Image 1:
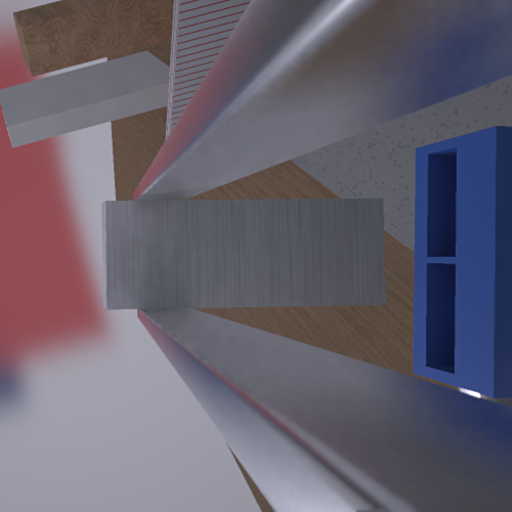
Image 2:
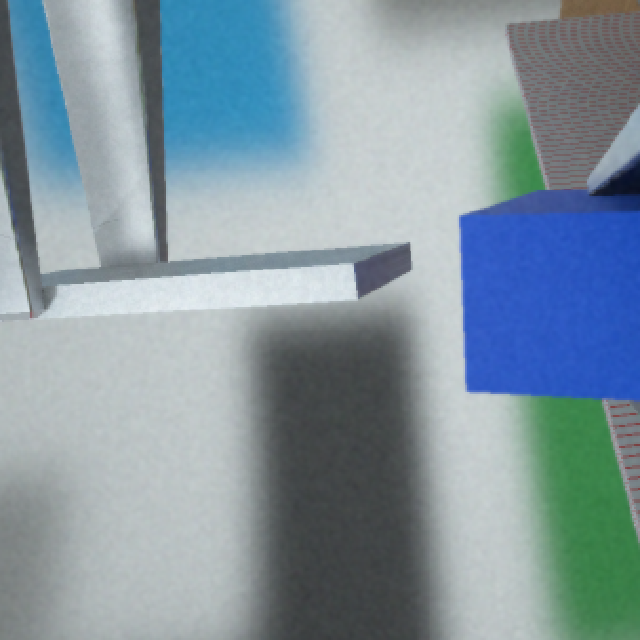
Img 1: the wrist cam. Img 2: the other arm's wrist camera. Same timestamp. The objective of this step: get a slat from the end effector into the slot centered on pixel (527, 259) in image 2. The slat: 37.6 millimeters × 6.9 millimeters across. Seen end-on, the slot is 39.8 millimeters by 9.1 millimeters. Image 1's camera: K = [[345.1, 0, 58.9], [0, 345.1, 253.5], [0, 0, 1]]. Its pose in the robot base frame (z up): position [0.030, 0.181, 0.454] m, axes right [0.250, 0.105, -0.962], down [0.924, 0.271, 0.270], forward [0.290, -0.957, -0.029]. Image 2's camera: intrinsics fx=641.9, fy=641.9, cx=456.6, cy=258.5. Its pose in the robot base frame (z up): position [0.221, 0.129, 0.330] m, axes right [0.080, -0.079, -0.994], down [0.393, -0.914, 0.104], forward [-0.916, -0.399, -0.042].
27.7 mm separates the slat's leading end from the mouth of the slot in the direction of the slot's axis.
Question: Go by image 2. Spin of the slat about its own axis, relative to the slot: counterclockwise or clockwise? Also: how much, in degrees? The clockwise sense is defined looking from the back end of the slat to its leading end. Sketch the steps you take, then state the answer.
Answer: Across its leading end, its midline runs from (386, 251) to (389, 282)
Matched to the slot, that would run from (386, 251) to (389, 282)
So it's rolled about 0°
Final answer: 0 degrees
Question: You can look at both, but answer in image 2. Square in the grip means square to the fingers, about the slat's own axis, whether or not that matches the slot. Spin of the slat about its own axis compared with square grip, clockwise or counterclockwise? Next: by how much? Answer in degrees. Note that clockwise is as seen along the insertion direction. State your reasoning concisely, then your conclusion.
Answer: Across its leading end, its midline runs from (386, 251) to (389, 282)
Square in the fingers, that would run from (386, 251) to (389, 282)
So it's rolled about 0°
Final answer: 0 degrees
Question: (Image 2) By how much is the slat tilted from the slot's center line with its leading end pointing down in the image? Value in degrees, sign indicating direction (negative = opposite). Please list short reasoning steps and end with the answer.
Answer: Leading end at (387, 267)
50 mm back along its center line: (183, 281)
If it were straight, that would be at (185, 267)
The difference has a component of 14.4 px down in the image
At about 4.29 px/mm, that's 14.4 / 4.29 = 3.4 mm
Its back end leans asin(3.4 / 50) = 4° that way, so its leading end points up in the image
Final answer: -4
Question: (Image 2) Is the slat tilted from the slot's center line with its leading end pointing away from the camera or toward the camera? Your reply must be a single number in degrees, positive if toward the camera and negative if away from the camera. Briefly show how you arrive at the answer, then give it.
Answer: Leading end at (387, 267)
50 mm back along its center line: (183, 281)
If it were straight, that would be at (185, 267)
The difference has a component of 3.0 px toward the camera
At about 2.79 px/mm, that's 3.0 / 2.79 = 1.1 mm
Its back end leans asin(1.1 / 50) = 1° that way, so its leading end points away from the camera
Final answer: -1
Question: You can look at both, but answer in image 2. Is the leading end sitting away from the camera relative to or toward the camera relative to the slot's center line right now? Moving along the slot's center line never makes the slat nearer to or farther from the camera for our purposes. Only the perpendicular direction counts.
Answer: Toward
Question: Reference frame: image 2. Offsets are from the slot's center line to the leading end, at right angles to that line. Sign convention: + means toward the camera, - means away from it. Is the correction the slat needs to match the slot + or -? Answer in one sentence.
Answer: The correction is -.
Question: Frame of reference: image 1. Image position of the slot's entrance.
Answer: (441, 203)
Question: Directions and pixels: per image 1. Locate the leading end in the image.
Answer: (375, 251)
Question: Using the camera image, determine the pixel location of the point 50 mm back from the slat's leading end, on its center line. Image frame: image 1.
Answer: (240, 253)
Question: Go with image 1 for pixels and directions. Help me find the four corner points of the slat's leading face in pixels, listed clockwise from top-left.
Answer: (365, 201), (383, 198), (386, 304), (368, 302)
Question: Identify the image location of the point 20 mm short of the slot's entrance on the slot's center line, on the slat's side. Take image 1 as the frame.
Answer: (392, 201)
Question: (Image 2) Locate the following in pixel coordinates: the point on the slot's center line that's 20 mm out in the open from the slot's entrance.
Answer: (444, 259)
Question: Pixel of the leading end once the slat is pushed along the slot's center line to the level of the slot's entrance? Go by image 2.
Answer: (515, 266)
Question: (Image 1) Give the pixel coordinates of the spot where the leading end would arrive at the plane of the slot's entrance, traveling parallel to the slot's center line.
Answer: (443, 252)
